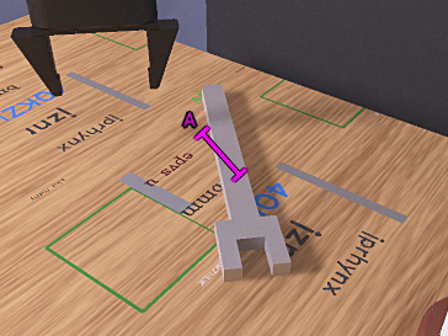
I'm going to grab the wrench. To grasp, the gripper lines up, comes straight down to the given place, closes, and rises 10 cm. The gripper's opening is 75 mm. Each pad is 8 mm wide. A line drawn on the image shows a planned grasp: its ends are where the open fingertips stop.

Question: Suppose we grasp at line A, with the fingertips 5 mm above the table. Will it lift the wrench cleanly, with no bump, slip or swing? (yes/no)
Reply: no
